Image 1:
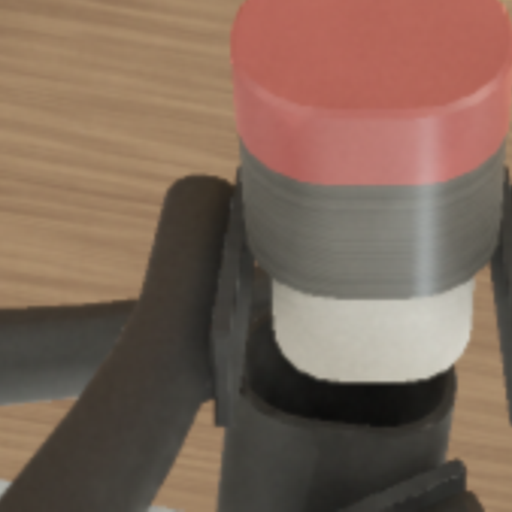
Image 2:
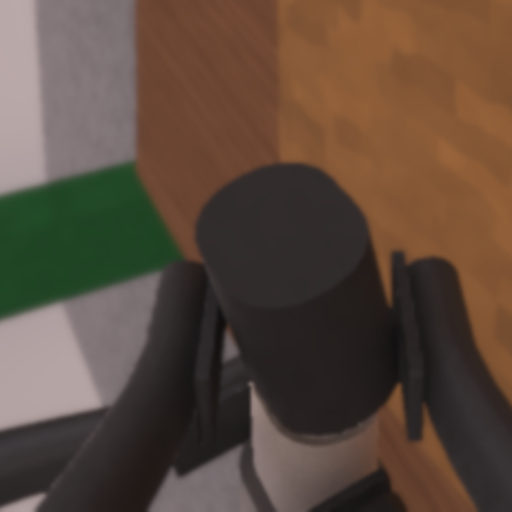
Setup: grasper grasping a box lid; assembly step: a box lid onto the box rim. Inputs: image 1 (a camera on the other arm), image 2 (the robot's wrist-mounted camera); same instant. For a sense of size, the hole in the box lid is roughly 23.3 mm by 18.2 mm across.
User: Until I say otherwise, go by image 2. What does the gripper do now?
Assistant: Tilt the box lid's back end 12° to the right and 13° further from the camera, pivoting on its leading end. Turn it 3° clockwise, as seen from its back end. Move the box lid 1 mm to the left and 3 mm further from the camera. Then push it straight on.
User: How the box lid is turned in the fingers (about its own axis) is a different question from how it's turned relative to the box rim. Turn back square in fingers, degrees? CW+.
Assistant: +29°
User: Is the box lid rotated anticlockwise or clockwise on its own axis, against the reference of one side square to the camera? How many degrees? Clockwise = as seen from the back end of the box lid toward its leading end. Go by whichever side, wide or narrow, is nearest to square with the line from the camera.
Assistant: anticlockwise, 15°
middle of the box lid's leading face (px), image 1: [345, 365]
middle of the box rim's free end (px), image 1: [372, 313]
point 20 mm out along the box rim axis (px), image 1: [372, 423]
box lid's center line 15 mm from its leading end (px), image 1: [331, 475]
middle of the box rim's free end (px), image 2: [313, 390]
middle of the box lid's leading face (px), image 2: [320, 355]
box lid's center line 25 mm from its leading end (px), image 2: [281, 236]
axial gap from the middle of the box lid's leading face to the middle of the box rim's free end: 9 mm
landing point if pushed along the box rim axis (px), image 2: [321, 404]
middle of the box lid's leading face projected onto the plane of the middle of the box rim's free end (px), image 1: [344, 315]
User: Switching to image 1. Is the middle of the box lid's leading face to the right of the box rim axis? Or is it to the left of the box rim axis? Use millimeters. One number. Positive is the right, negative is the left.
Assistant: -3
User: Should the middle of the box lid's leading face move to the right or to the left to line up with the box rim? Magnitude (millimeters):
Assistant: right, 3 mm
